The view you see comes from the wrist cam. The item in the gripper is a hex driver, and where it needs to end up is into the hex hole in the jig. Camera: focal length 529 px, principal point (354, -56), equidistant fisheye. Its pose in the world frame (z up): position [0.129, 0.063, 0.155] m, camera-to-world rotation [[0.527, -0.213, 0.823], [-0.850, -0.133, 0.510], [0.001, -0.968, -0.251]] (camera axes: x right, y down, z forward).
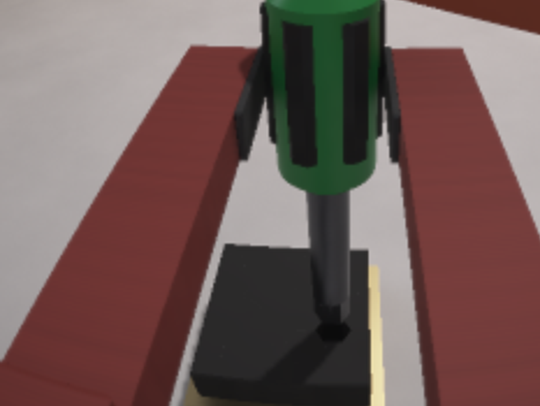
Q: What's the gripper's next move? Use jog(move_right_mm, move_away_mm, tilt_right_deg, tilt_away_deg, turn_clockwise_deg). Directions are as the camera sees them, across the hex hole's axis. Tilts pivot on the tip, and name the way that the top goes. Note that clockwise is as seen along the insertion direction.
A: jog(0.0, 0.0, 0, 0, 0)

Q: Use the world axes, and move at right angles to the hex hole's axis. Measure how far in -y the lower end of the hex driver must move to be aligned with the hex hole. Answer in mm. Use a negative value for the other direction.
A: 0.0

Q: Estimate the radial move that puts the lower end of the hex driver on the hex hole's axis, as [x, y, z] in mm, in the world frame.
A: [0.0, 0.0, 0.0]

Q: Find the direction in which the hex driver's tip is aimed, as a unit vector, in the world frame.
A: [0.00, 0.00, -1.00]
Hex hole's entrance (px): (333, 330)
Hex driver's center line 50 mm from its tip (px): (327, 176)
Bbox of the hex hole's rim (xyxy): [316, 318, 350, 342]
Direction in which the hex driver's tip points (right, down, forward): [0.00, 0.97, 0.25]
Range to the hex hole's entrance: 15.8 cm
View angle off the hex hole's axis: 33.7°
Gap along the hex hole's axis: 8.5 mm
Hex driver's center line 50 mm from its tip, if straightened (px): (326, 176)
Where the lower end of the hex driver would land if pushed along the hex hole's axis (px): (333, 330)
